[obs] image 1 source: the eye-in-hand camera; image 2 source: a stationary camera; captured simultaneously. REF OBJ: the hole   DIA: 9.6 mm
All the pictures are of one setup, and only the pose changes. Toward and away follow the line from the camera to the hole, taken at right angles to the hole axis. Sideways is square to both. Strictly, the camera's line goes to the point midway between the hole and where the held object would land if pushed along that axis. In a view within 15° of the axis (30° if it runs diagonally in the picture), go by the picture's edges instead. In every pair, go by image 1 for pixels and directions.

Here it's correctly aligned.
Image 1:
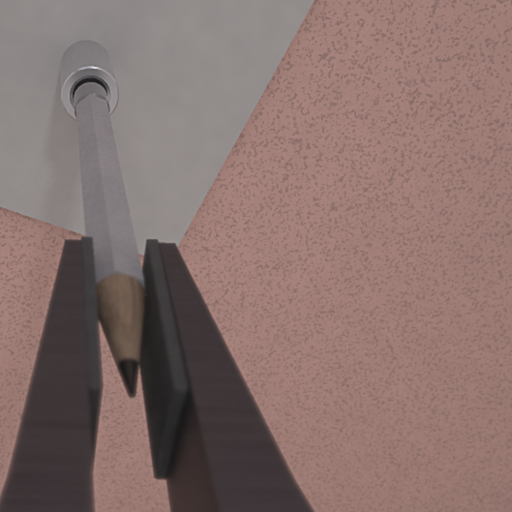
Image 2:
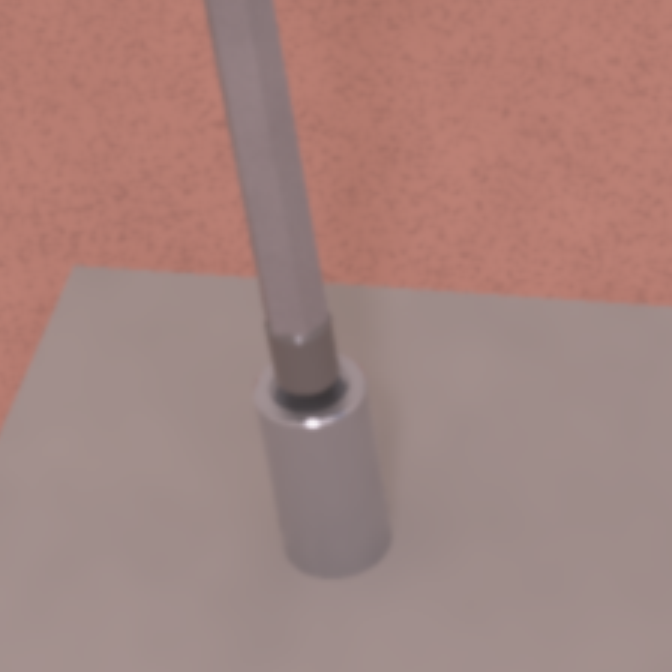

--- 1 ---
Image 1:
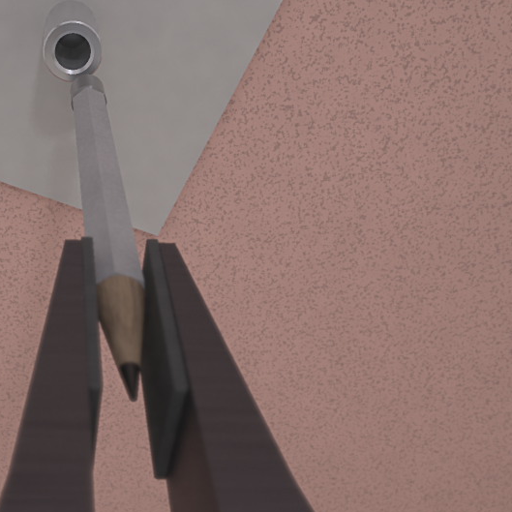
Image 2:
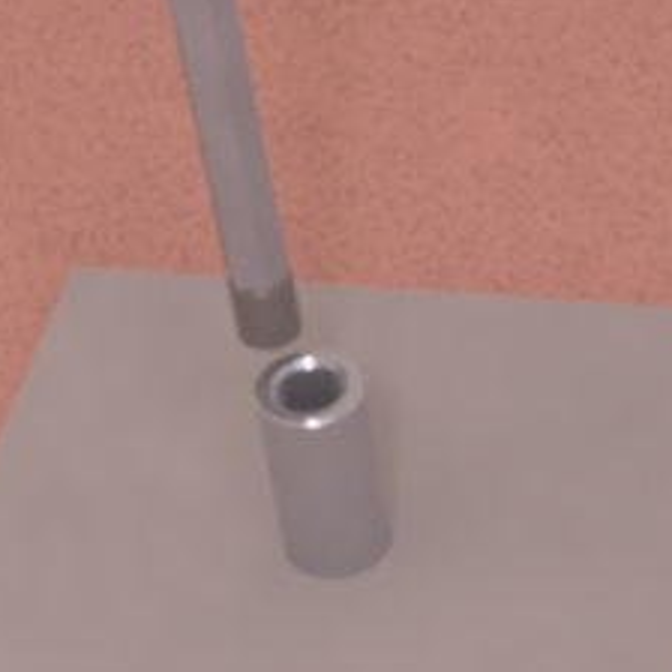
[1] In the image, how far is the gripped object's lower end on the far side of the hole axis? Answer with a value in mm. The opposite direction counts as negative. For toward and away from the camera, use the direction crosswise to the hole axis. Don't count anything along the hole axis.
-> 9.6
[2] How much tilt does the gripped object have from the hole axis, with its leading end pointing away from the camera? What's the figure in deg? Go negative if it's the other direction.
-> -1

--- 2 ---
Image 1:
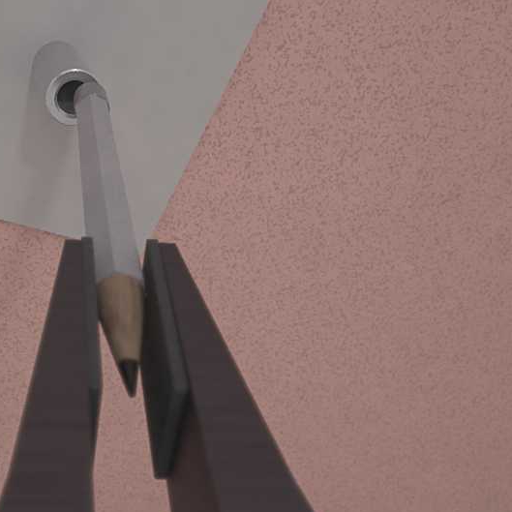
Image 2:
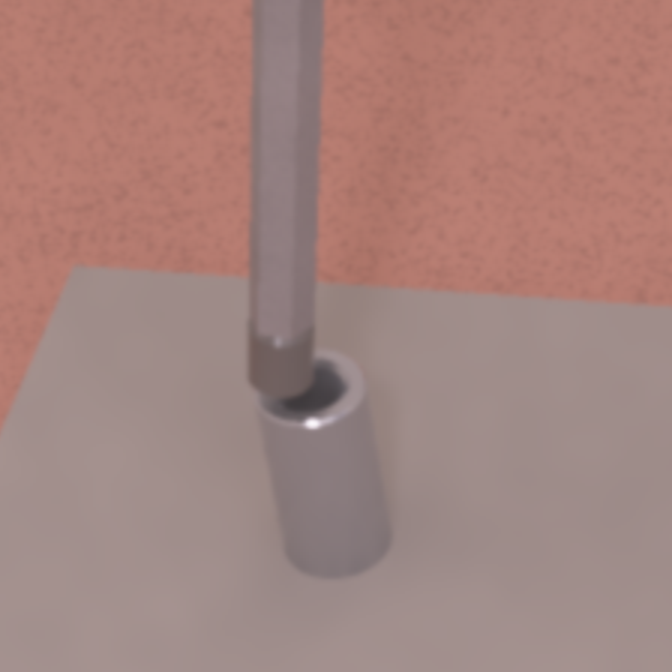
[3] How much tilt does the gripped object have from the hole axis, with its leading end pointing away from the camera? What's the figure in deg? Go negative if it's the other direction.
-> 5

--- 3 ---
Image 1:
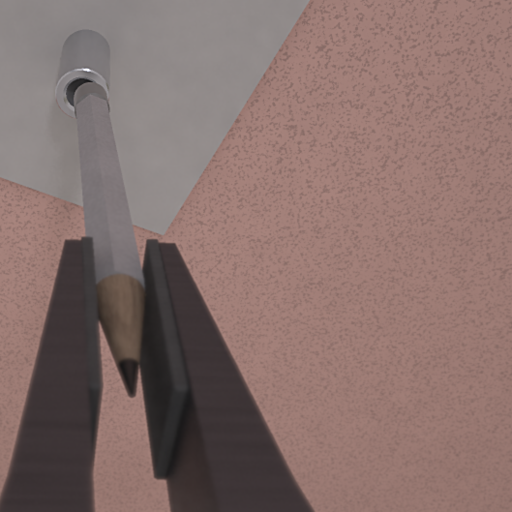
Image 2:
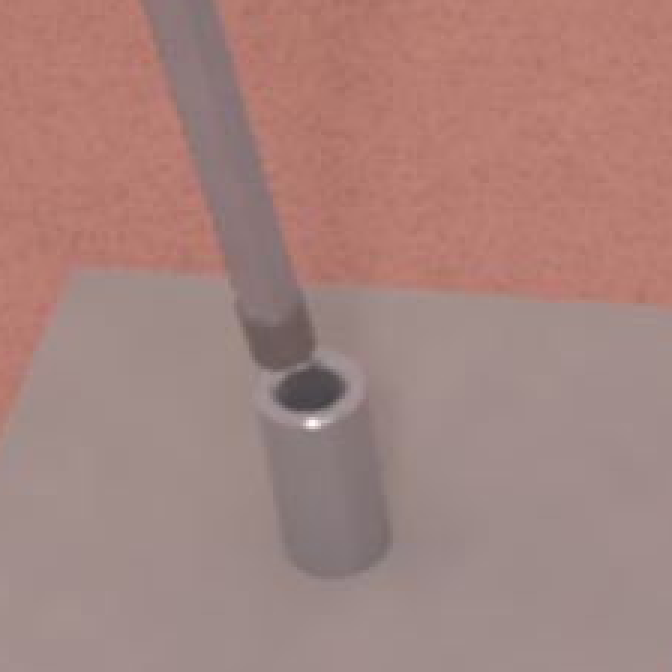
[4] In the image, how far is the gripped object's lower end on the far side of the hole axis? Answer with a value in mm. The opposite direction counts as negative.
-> -4.8
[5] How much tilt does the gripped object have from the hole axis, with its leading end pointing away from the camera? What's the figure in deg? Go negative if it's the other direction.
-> 8

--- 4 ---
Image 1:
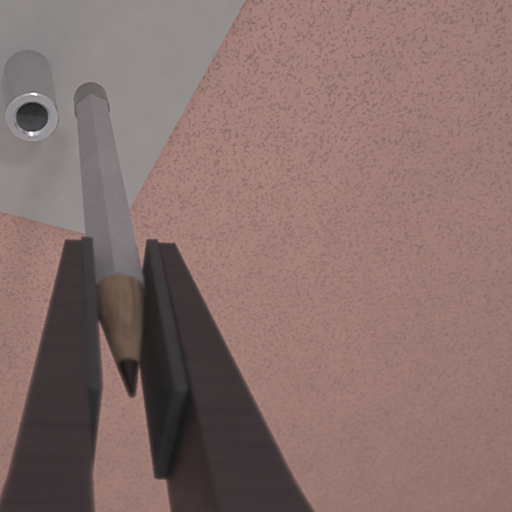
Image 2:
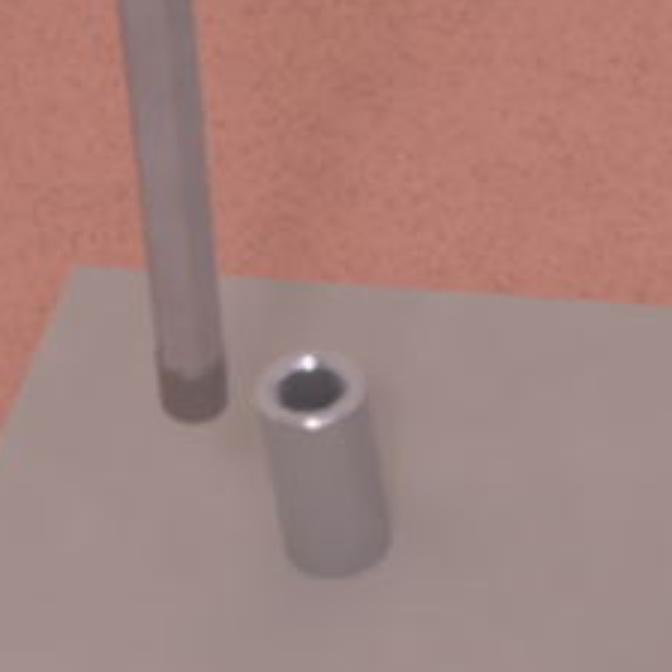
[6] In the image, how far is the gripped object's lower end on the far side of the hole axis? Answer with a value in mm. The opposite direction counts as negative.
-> -9.1
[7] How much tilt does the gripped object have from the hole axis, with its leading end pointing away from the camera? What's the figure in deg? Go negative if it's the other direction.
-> 10
